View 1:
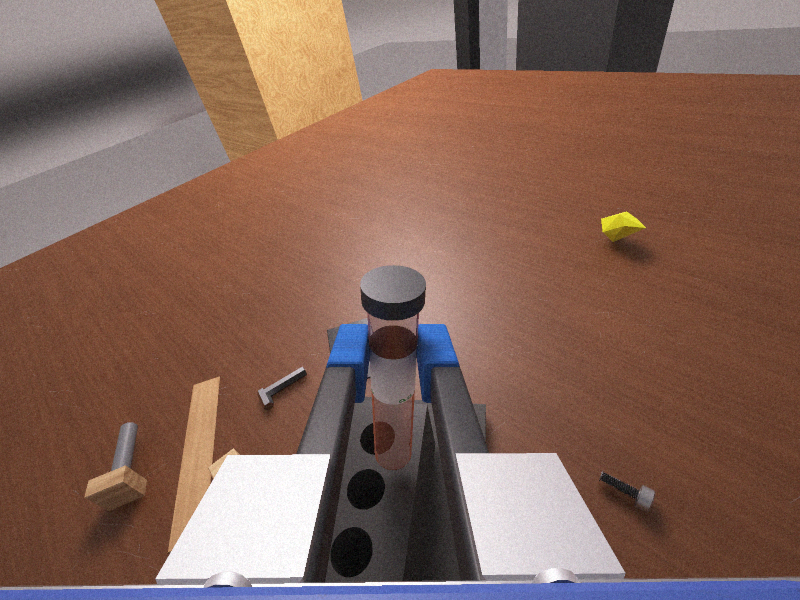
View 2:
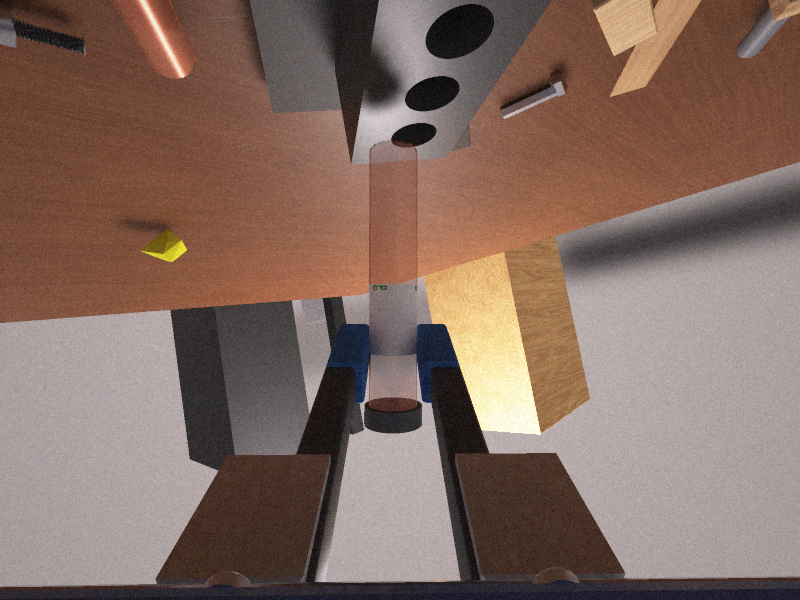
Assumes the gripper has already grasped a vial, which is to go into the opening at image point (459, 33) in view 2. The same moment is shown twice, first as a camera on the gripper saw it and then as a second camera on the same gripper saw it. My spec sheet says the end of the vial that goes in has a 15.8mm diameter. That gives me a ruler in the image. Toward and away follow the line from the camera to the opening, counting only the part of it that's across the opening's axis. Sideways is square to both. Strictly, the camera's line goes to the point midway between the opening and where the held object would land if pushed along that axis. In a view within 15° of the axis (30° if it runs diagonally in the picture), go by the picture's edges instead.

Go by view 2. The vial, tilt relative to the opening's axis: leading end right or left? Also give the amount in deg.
right, 10.7 degrees
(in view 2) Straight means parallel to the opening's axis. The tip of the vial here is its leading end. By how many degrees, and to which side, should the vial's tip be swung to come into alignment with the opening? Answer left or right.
10.7 degrees, left
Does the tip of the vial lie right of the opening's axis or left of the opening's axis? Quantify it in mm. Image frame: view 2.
left, 24.1 mm
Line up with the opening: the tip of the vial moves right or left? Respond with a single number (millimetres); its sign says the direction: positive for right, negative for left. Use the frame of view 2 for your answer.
24.1
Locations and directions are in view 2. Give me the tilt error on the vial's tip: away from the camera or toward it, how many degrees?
Toward the camera, 2.7°
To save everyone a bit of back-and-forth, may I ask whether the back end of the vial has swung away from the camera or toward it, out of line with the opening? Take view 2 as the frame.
Away
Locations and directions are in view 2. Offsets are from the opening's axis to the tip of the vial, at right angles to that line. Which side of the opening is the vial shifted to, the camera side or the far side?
The far side, 28.7 mm.
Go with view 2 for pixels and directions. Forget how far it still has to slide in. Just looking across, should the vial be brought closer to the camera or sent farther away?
closer
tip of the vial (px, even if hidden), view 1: (393, 453)
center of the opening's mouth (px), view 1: (351, 551)
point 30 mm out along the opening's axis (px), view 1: (329, 525)
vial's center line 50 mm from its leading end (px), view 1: (393, 376)
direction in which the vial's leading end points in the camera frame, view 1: [-0.01, 0.79, 0.61]
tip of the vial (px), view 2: (393, 149)
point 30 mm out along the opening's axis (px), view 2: (482, 149)
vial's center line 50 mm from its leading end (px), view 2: (393, 301)
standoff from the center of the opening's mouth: 10.6 mm
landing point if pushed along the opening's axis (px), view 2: (387, 119)
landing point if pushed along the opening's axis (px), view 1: (397, 464)
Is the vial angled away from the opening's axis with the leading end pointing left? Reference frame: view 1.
yes
